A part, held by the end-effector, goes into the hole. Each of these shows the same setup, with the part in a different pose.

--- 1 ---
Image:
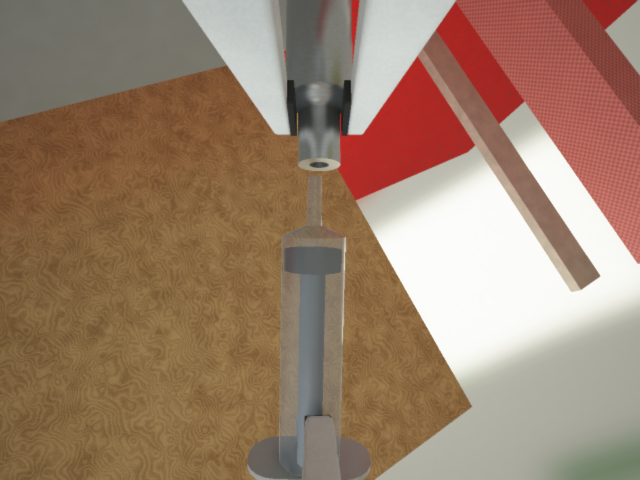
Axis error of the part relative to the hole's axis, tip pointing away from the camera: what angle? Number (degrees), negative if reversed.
-11
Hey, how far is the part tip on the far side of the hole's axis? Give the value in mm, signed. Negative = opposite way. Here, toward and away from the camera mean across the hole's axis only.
0
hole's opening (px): (319, 164)
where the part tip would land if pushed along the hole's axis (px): (314, 164)
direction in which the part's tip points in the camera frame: [0.02, -1.00, -0.08]

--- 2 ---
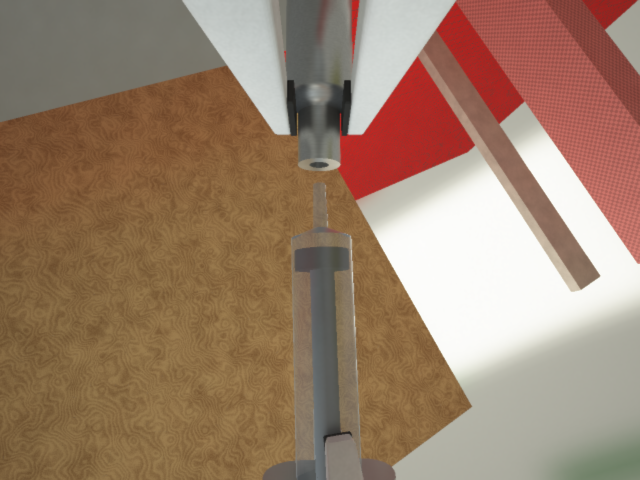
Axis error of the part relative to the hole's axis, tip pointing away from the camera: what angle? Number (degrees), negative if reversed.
3
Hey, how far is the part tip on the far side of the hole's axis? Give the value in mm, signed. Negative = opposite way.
11
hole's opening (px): (319, 164)
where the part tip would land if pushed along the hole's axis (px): (319, 175)
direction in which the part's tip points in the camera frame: [-0.03, -0.99, 0.16]

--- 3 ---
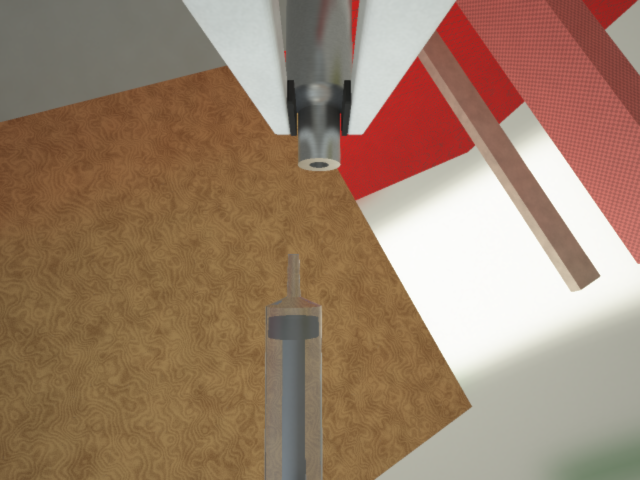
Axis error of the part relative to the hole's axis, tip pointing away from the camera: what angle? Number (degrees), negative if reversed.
-1
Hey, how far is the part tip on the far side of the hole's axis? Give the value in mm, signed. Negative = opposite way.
22
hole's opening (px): (319, 164)
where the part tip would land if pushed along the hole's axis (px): (294, 184)
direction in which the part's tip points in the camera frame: [-0.01, -1.00, 0.09]

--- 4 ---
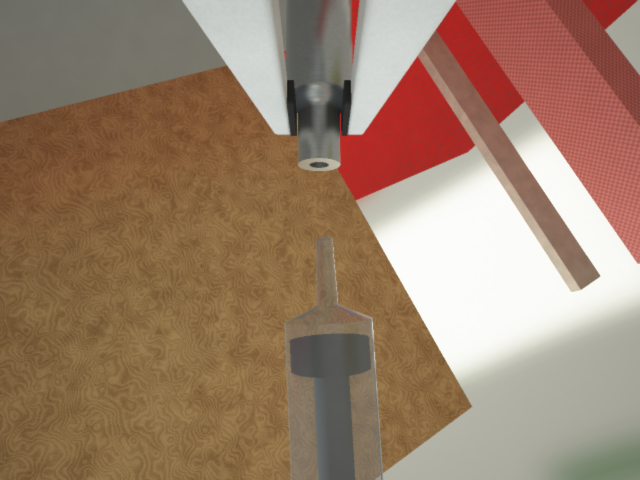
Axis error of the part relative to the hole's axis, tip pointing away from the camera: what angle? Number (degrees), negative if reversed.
0
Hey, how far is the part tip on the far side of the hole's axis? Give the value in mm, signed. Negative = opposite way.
-25
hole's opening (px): (319, 164)
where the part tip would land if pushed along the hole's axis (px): (323, 130)
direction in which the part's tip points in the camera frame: [-0.05, -0.99, 0.12]

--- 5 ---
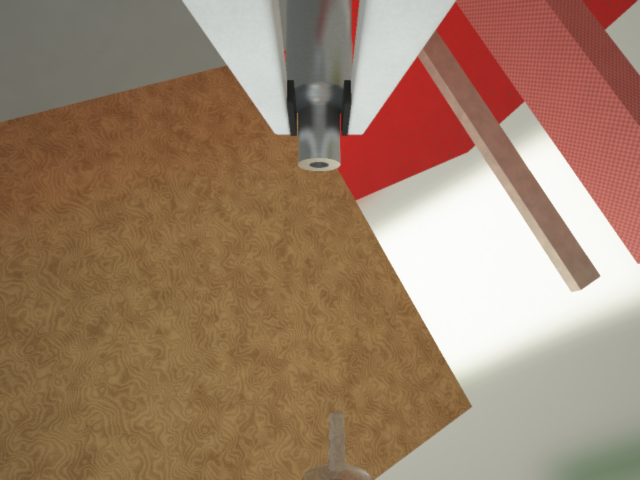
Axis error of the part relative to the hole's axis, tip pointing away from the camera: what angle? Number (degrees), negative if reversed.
0
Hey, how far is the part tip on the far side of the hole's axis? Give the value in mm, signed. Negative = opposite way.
1
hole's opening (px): (319, 164)
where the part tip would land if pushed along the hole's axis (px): (335, 165)
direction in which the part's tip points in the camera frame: [0.00, -0.99, 0.11]

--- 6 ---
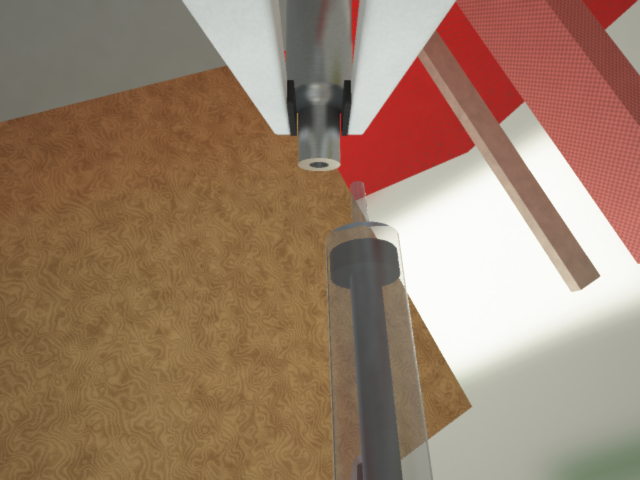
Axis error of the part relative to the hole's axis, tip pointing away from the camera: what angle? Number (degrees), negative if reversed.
22
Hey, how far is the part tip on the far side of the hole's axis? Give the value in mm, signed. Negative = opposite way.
-4
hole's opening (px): (319, 164)
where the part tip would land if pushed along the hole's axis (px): (356, 159)
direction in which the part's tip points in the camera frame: [-0.02, -0.88, 0.48]
